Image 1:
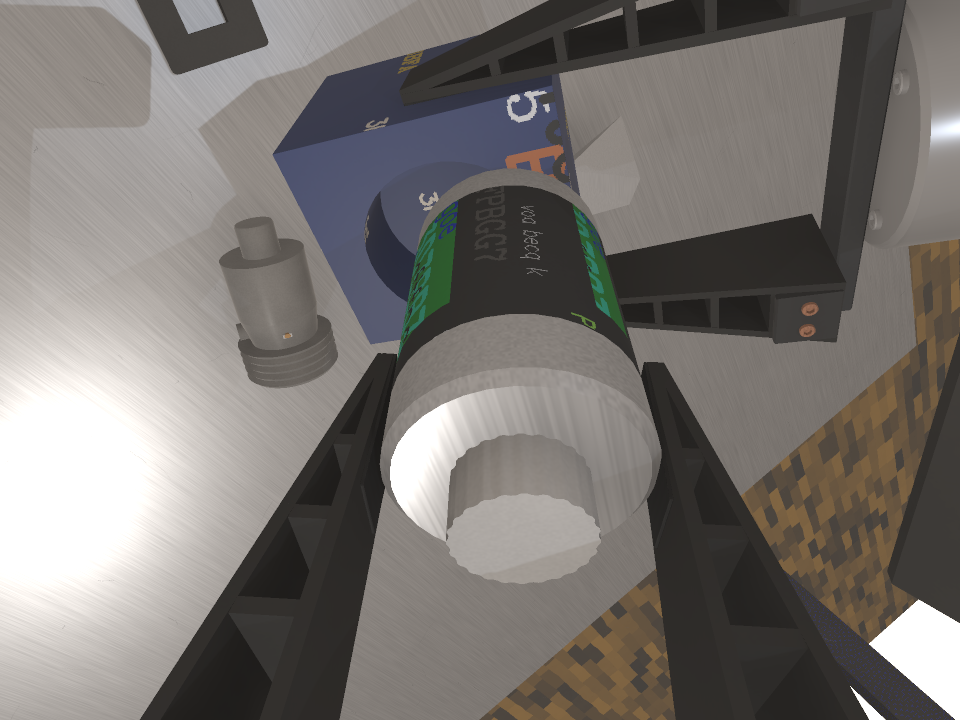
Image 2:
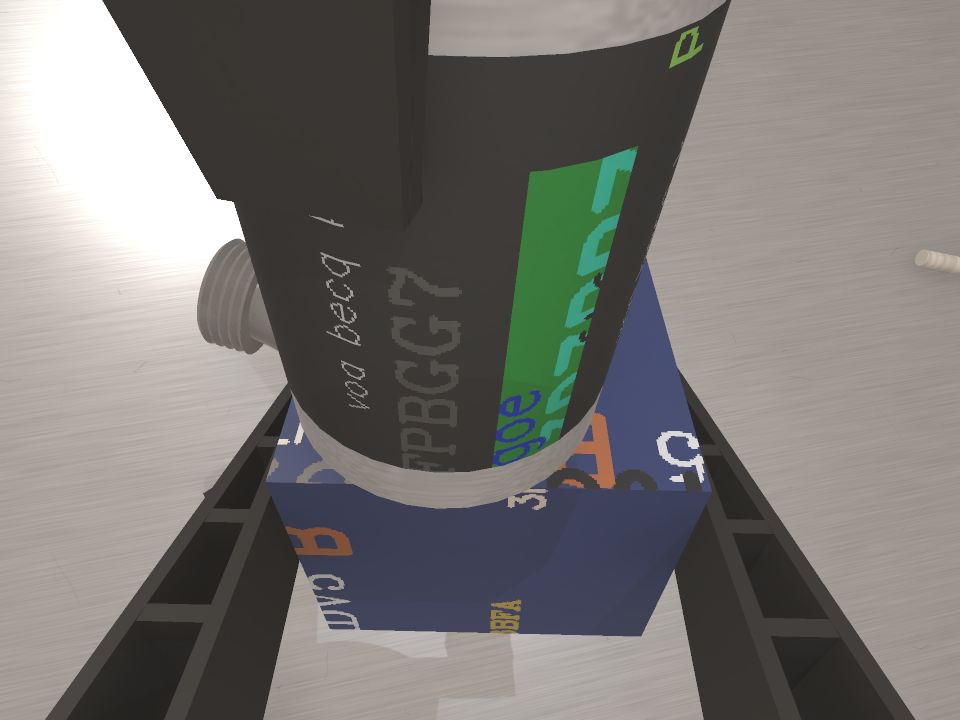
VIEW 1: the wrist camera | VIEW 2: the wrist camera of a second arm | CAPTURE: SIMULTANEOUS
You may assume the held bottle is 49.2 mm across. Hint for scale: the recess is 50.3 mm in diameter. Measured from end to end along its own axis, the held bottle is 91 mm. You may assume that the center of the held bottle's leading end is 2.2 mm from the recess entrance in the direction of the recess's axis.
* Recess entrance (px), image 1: (454,247)
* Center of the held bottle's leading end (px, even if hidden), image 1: (508,252)
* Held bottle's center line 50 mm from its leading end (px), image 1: (514,372)
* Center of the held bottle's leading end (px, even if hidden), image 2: (447,379)
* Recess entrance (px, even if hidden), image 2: (471,330)
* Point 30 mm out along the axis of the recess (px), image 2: (469,184)
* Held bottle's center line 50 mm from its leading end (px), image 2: (452,84)
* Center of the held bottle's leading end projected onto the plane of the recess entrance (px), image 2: (447,388)
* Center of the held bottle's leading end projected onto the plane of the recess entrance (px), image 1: (508,248)
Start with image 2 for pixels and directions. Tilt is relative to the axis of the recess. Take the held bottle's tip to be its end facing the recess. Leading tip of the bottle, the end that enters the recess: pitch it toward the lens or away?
Toward the lens
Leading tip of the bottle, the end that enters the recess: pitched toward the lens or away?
Away
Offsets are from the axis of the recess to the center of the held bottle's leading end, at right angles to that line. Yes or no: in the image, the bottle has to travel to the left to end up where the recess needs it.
No
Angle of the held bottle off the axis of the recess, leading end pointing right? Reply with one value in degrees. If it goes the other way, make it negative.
-3
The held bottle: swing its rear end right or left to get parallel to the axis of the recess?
Left
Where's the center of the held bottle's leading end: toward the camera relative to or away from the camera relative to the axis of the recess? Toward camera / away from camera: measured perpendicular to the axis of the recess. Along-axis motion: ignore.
Toward
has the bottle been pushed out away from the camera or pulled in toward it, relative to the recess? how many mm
pulled in toward the camera, 14.4 mm
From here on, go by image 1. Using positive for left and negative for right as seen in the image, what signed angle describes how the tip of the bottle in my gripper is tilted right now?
3°
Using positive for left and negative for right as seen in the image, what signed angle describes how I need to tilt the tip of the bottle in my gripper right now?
-3°
